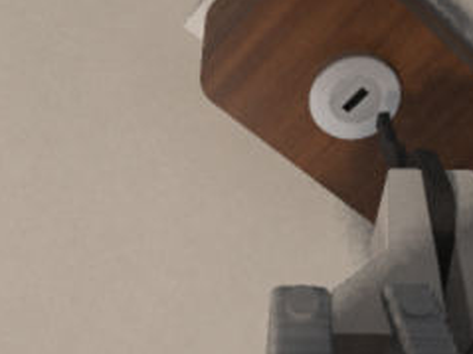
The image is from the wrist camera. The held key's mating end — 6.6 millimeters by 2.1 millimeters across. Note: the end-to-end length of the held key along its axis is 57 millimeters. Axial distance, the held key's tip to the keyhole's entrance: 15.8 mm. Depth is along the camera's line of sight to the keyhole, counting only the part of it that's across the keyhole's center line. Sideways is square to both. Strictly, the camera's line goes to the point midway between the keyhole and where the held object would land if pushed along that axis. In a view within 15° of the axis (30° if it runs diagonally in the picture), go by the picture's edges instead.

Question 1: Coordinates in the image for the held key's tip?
x=381, y=118
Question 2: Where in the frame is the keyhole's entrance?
x=355, y=100
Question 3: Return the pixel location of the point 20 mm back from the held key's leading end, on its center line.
x=397, y=160
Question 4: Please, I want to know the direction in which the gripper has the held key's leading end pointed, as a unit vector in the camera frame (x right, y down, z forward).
[0.00, -0.52, 0.85]
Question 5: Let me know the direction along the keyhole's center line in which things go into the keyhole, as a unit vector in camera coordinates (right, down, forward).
[-0.02, -0.57, 0.82]
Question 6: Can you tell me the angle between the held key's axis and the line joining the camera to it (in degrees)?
26 deg
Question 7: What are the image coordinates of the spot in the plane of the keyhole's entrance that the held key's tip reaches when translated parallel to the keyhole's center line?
x=370, y=87
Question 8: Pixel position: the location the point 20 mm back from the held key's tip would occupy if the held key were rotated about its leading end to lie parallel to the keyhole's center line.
x=398, y=165
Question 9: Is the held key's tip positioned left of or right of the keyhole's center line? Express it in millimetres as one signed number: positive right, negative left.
4.2
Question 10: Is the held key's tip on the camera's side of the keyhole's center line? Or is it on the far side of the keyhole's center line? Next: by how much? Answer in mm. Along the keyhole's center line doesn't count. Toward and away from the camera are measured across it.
Camera's side, 1.9 mm
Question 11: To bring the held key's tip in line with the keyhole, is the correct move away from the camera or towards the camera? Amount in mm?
Away, 1.9 mm
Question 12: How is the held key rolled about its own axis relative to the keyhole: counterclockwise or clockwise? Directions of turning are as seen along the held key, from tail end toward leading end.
Counterclockwise
